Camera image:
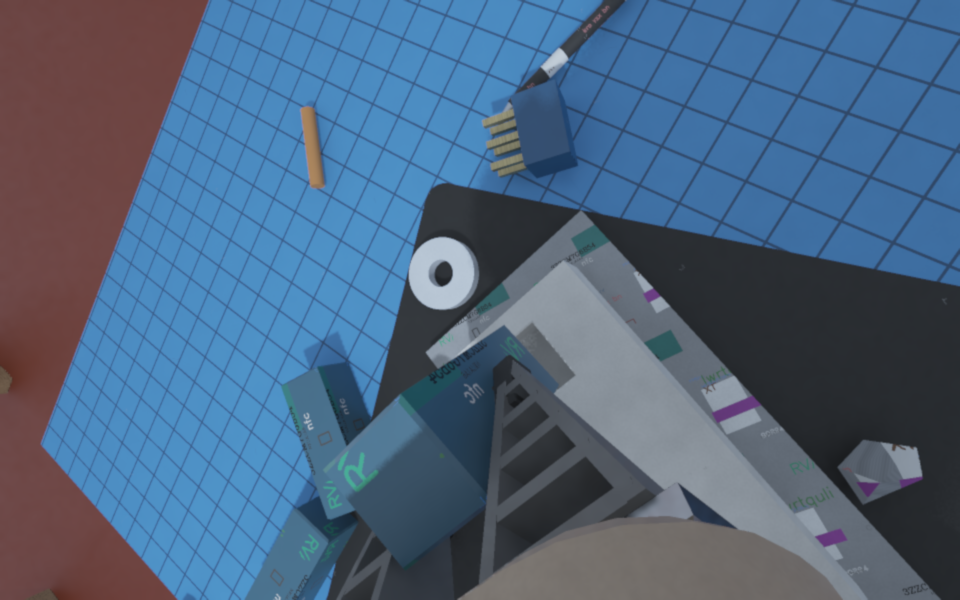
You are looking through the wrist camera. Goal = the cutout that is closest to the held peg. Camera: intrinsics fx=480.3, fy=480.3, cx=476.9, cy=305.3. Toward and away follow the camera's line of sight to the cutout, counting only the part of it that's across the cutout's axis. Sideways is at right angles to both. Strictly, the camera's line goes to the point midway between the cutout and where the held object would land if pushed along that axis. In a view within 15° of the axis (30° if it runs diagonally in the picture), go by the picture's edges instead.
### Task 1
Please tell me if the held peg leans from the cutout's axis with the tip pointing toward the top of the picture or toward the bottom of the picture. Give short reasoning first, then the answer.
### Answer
Tip at x=504, y=378
50 mm back along its center line: x=456, y=428
If it were straight, that would be at x=450, y=400
The difference has a component of 28.4 px toward the bottom of the picture
At about 3.6 px/mm, that's 28.4 / 3.6 = 7.9 mm
Its back end leans asin(7.9 / 50) = 9° that way, so its tip points toward the top of the picture
Final answer: up
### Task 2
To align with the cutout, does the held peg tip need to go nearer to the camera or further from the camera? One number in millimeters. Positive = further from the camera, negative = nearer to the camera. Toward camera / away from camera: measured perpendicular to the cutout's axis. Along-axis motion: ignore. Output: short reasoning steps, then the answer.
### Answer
Tip at x=504, y=378, cutout at x=528, y=369
Gap along the axis ≈ 38.6 mm
Pushed straight in, it lands at x=530, y=367
Its miss has a component of 3.2 px nearer to the camera
Scale that way ≈ 2.11 px/mm
Offset = 3.2 / 2.11 = 1.5 mm
Final answer: 1.5
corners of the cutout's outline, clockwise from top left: x=484, y=363, x=531, y=322, x=575, y=375, x=524, y=416
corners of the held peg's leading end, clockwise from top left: x=457, y=373, x=504, y=328, x=555, y=383, x=504, y=426
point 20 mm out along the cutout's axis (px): x=515, y=374
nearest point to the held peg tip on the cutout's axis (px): x=501, y=380
